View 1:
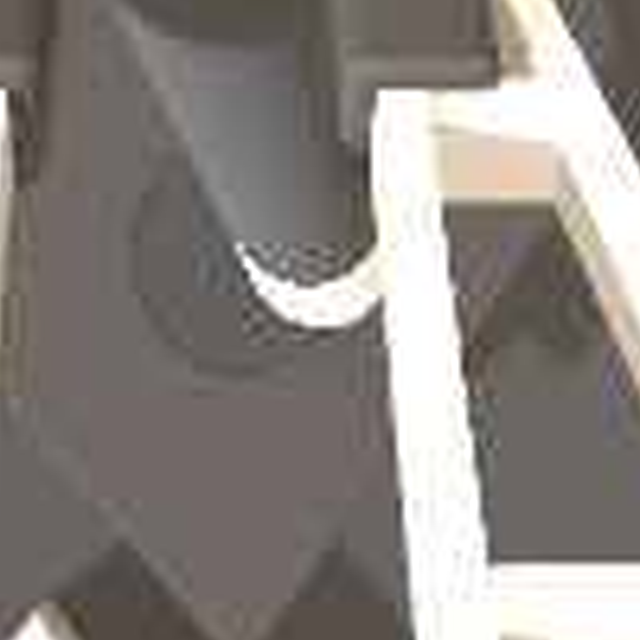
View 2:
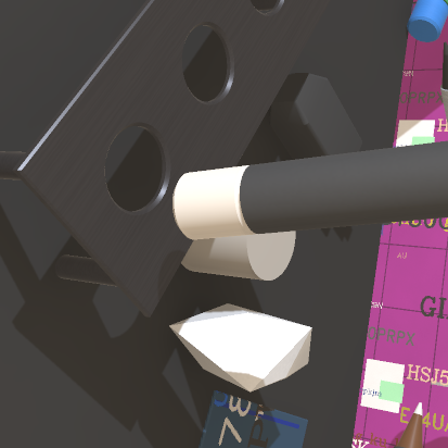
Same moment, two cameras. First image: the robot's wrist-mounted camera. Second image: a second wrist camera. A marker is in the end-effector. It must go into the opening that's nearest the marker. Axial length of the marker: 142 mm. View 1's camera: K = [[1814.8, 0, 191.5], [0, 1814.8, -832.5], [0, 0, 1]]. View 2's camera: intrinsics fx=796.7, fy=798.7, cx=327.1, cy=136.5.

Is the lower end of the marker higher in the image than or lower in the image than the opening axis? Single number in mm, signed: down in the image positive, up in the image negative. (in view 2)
6.6
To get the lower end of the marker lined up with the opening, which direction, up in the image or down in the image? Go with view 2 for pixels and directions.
Up
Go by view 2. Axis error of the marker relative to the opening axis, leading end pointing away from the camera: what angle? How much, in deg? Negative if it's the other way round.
-8
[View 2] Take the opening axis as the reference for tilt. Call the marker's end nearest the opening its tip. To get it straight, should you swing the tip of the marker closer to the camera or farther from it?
farther
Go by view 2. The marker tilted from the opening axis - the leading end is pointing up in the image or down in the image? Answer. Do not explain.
Down
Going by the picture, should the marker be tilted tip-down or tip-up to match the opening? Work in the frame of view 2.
tip-up
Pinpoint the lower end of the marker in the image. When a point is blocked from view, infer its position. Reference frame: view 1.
(322, 237)
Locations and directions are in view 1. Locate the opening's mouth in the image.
(236, 250)
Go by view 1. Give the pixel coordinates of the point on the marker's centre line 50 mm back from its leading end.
(249, 32)
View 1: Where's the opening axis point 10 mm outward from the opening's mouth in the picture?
(239, 243)
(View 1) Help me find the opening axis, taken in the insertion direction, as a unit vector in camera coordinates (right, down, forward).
[0.00, 0.56, 0.83]
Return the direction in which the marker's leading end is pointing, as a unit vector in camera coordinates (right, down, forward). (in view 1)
[0.14, 0.67, 0.73]
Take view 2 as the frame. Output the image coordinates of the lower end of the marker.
(187, 206)
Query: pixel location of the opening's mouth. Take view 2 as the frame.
(139, 168)
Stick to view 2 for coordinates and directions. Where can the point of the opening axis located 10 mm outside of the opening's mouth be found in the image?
(179, 170)
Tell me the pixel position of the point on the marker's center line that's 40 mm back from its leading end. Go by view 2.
(392, 184)
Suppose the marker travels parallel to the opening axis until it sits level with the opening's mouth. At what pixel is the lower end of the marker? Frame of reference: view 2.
(139, 202)
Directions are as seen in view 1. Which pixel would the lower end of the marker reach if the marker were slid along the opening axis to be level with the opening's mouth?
(314, 246)
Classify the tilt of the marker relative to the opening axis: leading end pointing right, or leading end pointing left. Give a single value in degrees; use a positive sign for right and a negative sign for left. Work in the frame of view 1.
8
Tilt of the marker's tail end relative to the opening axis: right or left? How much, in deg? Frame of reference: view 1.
Left, 8 degrees
